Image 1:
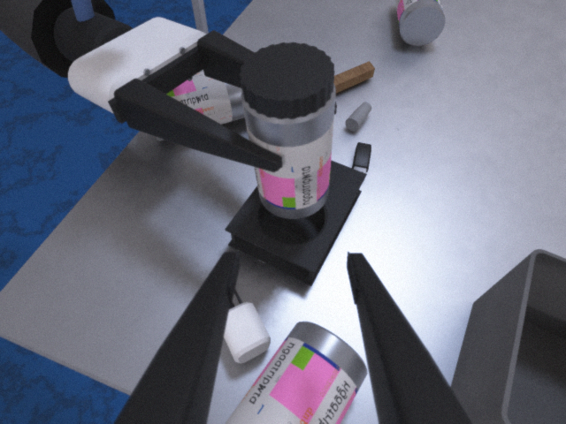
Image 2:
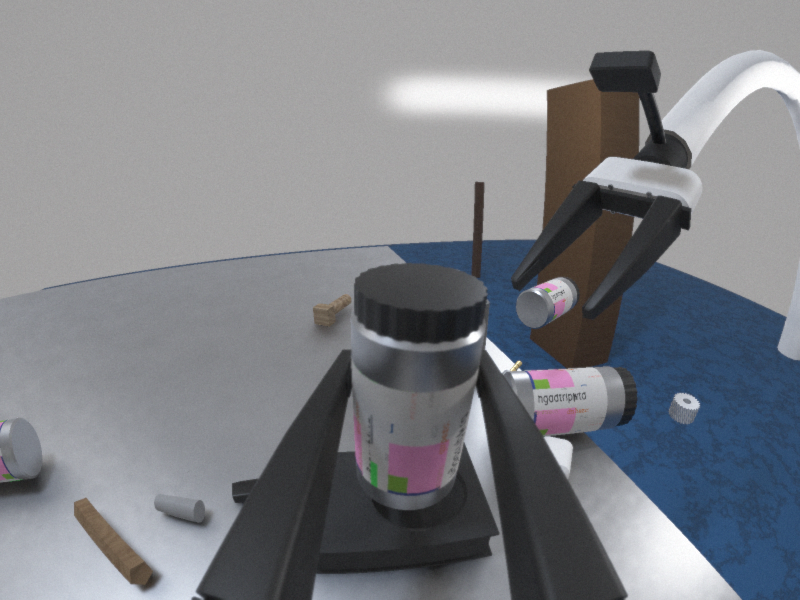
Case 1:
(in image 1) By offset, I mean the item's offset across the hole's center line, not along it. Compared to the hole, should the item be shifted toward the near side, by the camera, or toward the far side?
Toward the near side, 7 mm.

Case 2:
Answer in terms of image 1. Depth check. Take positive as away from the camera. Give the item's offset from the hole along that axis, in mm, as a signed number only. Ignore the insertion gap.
+7

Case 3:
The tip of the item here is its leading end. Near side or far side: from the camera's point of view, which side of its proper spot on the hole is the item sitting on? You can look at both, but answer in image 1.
Far side

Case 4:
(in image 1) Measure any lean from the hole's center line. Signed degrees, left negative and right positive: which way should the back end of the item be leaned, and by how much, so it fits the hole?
+4.2°
